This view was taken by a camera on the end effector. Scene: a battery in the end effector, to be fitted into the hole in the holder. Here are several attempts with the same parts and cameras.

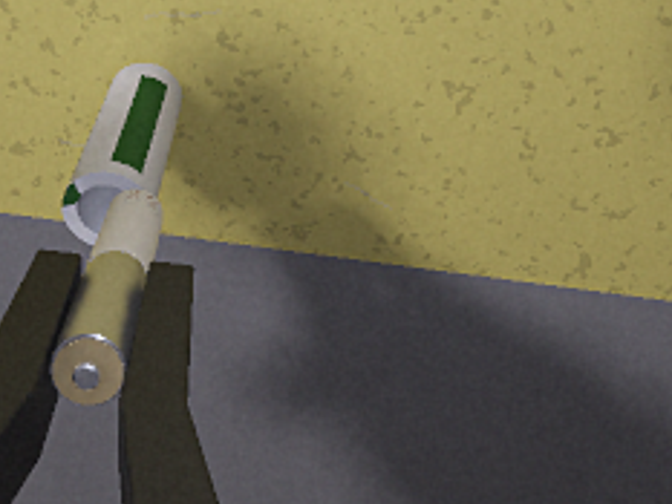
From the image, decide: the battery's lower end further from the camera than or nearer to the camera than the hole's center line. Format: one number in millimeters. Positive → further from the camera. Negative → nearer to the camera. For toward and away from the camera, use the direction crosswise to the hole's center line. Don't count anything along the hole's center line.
-2.1
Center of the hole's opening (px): (107, 210)

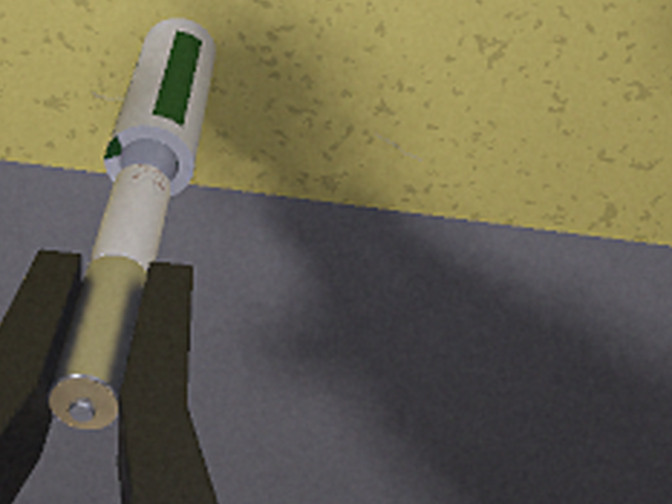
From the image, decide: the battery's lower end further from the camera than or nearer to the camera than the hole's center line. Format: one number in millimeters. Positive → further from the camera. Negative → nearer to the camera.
0.0
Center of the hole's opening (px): (149, 163)
